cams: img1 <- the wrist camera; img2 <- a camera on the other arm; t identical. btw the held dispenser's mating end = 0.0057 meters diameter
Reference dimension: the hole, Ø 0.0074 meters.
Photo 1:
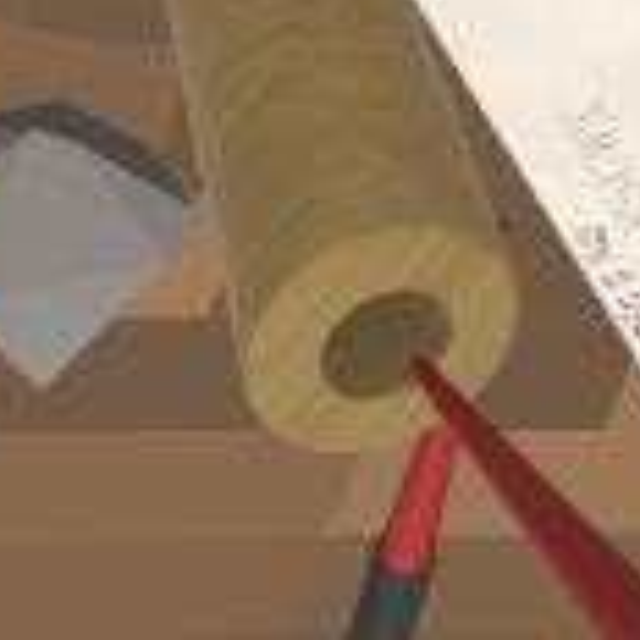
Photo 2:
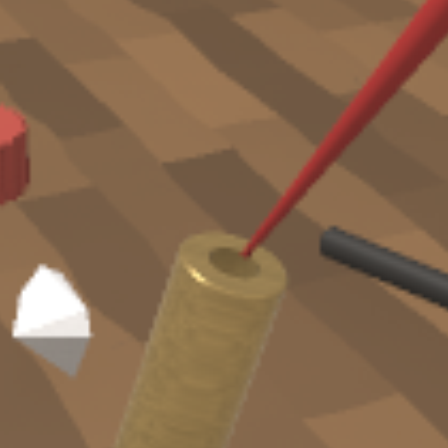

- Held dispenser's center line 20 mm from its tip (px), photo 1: [594, 574]
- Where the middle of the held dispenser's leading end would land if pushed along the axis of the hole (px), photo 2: [239, 268]
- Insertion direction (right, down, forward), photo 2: [-0.29, 0.85, 0.44]
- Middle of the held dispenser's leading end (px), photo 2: [244, 256]
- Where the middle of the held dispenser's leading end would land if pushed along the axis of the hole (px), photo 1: [410, 340]
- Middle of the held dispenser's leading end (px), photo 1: [418, 366]
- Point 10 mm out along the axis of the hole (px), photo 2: [256, 200]
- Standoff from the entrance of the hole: 2.0 mm
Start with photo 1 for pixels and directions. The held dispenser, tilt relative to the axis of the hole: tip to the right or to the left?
Left
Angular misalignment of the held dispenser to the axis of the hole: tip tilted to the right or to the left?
Left
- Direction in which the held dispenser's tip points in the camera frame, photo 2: [-0.57, 0.72, 0.39]
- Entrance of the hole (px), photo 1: [387, 345]
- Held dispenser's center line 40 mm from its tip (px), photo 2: [428, 29]
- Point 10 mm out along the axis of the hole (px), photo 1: [429, 490]
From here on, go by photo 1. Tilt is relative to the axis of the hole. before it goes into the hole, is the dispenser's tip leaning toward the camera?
no
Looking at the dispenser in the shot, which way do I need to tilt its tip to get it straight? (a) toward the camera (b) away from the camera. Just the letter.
a
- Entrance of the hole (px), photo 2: [234, 262]
